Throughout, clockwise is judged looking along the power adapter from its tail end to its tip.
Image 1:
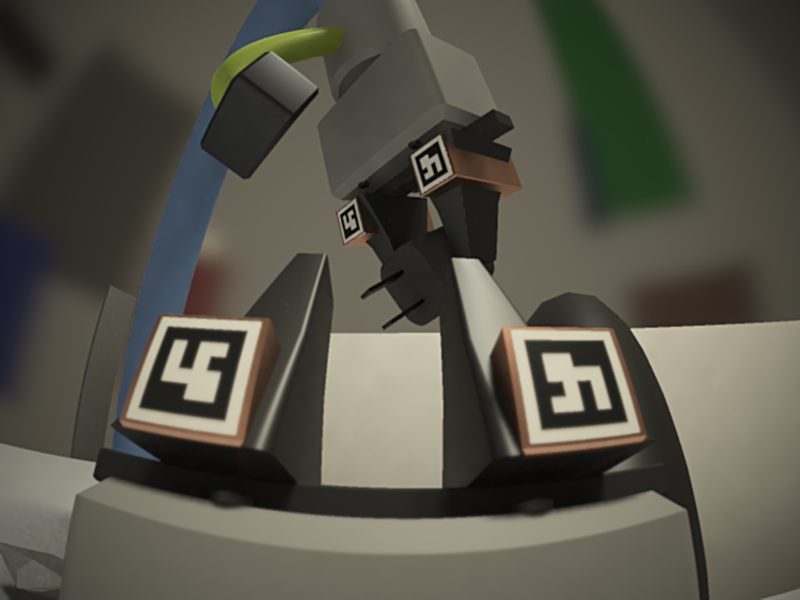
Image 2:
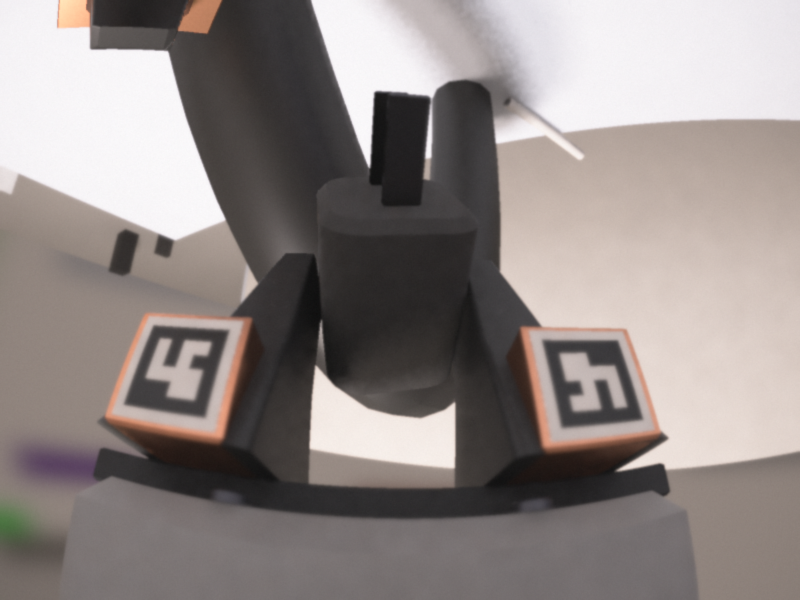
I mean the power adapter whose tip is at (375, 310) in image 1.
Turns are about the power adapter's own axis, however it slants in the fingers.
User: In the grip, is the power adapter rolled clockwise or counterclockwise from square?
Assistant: Clockwise

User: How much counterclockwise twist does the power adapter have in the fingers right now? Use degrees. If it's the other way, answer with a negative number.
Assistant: -12
